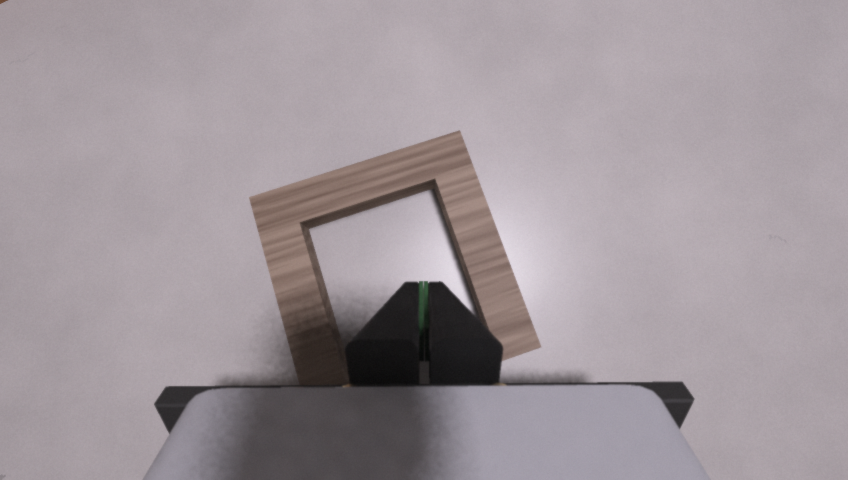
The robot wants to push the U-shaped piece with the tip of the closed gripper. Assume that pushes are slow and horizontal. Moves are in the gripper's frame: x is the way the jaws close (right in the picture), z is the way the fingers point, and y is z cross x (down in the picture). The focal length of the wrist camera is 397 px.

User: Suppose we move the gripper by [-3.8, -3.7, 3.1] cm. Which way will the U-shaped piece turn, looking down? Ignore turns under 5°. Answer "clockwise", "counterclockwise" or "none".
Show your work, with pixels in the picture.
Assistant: The push goes from [423, 296] to [319, 165].
In the picture, it goes mostly up.
The center of mass is at [385, 250].
The push's line passes through the center of mass.
Pushing up, through the center of mass, slides it with almost no turn.
Answer: none
